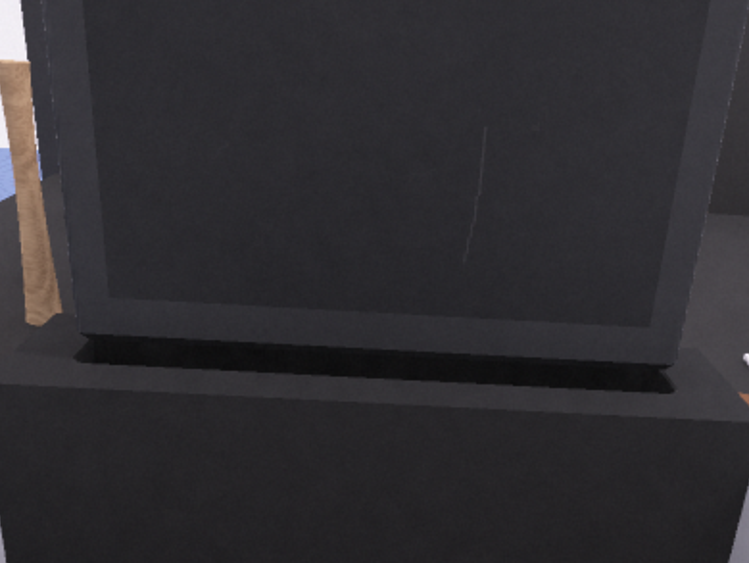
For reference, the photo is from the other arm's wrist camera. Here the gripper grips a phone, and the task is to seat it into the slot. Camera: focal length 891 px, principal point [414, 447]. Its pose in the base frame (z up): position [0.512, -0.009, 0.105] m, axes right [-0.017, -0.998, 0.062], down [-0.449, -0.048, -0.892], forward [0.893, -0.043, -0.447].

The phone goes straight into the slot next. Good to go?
Yes. It's lined up and straight, so guide it straight in.

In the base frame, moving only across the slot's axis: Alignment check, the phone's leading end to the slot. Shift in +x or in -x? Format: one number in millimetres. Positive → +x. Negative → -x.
0.0

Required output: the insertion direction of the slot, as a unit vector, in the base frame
[-0.01, 0.00, -1.00]
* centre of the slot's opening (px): [380, 363]
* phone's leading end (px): [381, 346]
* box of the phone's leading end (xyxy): [87, 322, 665, 370]
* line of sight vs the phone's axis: 71°
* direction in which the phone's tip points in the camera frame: [-0.06, 0.90, 0.44]
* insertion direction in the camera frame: [-0.06, 0.90, 0.44]
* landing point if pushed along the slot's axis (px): [380, 363]
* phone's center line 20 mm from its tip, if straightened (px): [390, 156]
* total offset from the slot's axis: 0.0 mm
